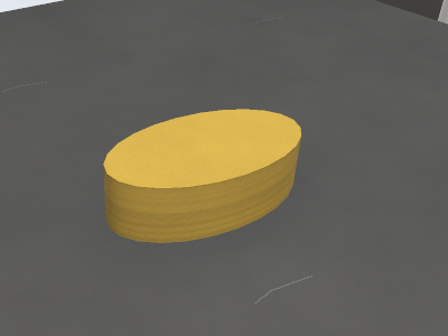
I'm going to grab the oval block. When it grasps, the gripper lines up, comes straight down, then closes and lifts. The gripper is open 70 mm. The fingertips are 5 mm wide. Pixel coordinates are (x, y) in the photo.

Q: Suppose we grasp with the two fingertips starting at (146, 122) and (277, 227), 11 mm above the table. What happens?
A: It's held firmly, and lifts cleanly.
